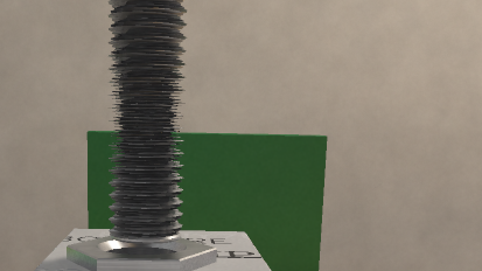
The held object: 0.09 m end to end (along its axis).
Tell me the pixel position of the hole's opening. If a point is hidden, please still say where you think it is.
(141, 246)
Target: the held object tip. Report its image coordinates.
(145, 237)
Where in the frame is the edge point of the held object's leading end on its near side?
(145, 243)
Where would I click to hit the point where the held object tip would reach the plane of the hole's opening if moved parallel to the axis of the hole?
(145, 247)
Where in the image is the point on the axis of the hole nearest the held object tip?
(141, 236)
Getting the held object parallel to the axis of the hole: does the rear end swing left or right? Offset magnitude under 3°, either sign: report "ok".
ok
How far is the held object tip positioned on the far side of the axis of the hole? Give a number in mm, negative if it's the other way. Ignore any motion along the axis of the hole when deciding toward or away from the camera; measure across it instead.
-1.5
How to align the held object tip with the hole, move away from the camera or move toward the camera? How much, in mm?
away, 1.5 mm
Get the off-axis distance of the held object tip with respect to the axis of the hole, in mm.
1.8 mm
